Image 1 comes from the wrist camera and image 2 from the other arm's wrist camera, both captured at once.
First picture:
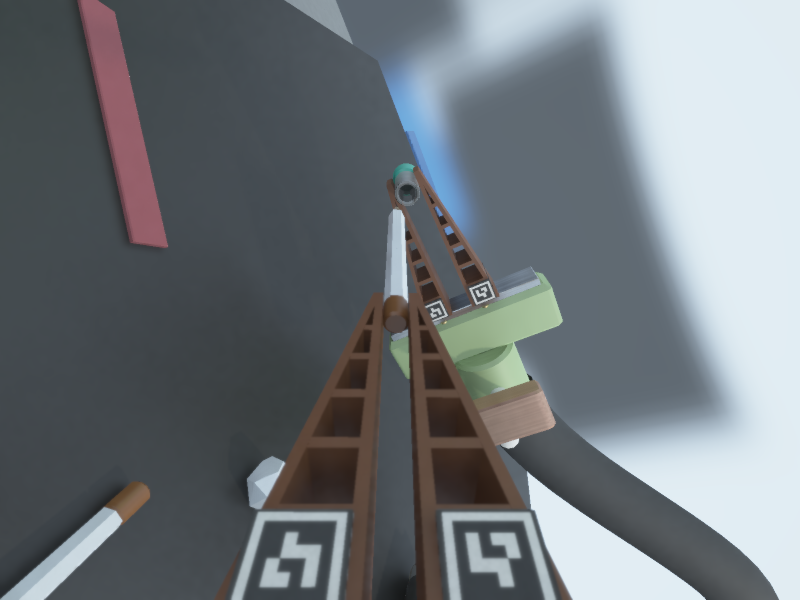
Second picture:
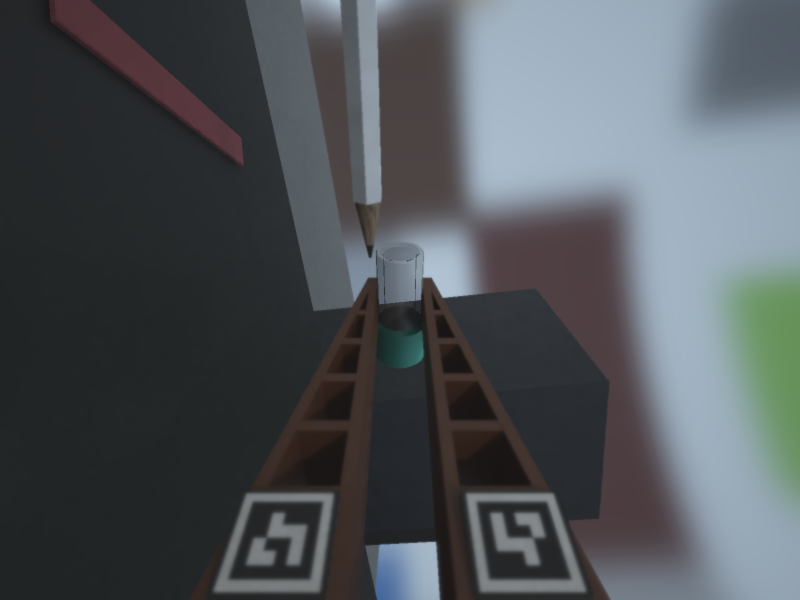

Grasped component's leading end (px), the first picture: [396, 206]
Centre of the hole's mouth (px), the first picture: [407, 193]
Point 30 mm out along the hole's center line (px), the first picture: [408, 208]
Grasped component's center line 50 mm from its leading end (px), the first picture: [396, 234]
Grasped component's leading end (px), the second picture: [370, 257]
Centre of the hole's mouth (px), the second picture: [399, 251]
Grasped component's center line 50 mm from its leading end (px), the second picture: [362, 84]
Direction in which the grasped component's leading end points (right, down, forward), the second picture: [0.00, 0.83, 0.56]
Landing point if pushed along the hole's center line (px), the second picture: [370, 257]
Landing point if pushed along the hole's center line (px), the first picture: [396, 206]

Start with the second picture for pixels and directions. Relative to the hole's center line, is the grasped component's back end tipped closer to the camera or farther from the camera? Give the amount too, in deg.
0°

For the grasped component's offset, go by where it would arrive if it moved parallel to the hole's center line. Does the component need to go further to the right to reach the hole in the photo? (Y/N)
Y

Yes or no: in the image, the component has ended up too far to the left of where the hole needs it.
Yes

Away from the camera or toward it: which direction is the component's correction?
Away from the camera.

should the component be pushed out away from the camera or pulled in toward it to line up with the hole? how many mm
pushed out away from the camera, 4.1 mm
